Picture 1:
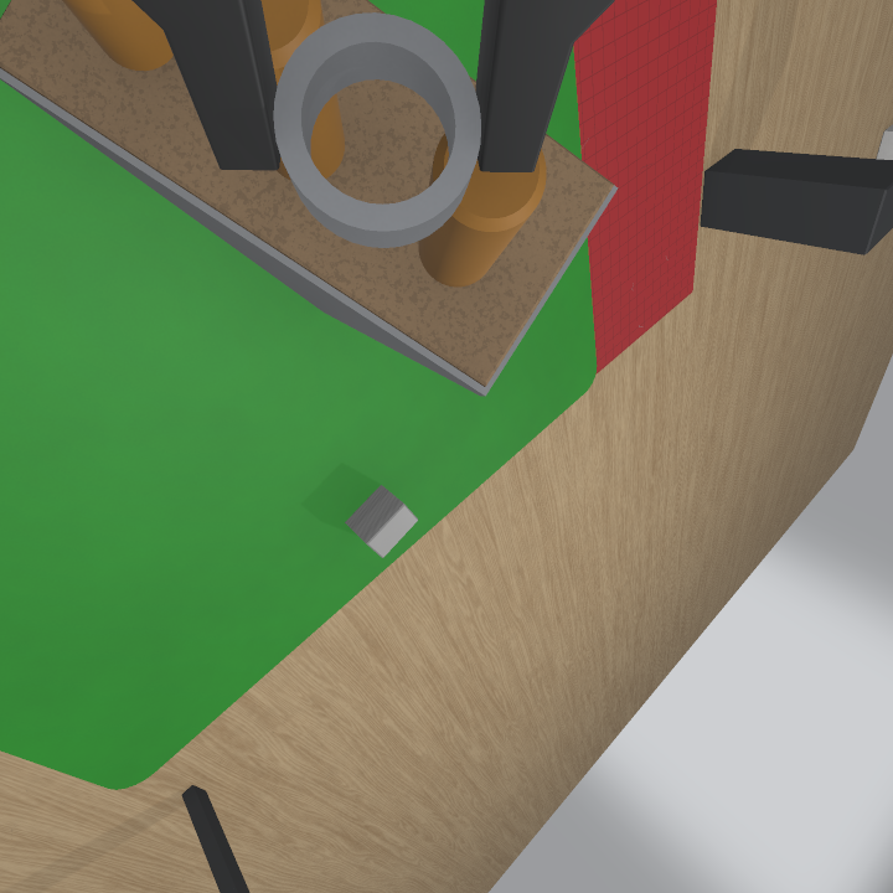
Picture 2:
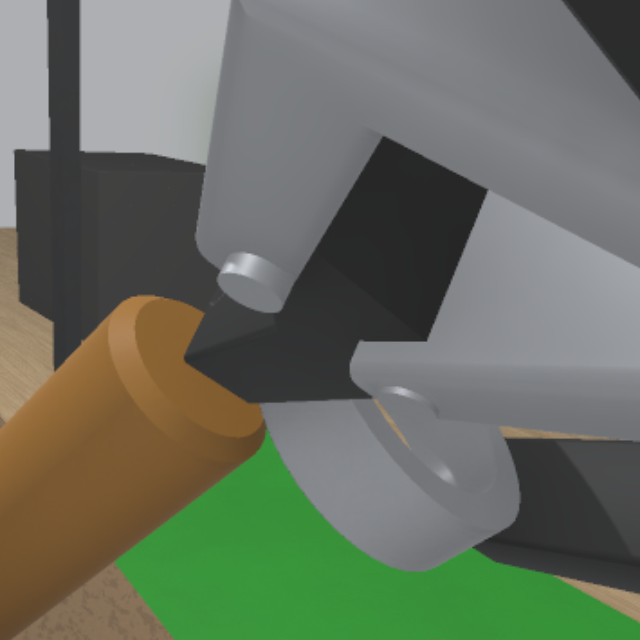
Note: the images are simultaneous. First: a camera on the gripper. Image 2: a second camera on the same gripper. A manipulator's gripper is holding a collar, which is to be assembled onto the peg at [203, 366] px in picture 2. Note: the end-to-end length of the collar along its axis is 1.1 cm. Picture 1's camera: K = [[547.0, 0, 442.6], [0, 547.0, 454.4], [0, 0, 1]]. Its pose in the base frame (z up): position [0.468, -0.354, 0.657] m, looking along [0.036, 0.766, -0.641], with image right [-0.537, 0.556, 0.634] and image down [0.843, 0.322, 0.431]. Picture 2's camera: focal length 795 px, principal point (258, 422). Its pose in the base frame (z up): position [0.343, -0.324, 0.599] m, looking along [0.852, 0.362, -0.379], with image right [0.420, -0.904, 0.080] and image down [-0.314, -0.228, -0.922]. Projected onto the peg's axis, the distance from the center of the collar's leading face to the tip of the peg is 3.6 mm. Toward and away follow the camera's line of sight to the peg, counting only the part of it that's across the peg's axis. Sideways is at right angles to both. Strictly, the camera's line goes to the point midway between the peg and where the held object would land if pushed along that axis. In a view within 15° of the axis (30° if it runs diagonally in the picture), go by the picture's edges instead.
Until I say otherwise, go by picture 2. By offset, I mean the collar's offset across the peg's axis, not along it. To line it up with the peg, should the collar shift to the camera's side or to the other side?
the camera's side

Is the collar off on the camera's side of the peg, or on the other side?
the other side
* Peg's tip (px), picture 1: (492, 168)
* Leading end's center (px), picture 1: (380, 152)
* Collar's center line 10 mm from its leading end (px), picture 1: (379, 126)
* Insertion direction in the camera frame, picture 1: [-0.10, -0.10, 0.99]
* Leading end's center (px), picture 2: (358, 444)
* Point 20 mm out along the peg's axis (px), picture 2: (329, 253)
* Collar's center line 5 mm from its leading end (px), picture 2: (388, 423)
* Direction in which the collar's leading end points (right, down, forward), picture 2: [-0.67, 0.53, 0.52]
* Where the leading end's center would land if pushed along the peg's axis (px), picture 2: (337, 459)
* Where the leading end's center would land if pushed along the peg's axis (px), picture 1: (380, 161)
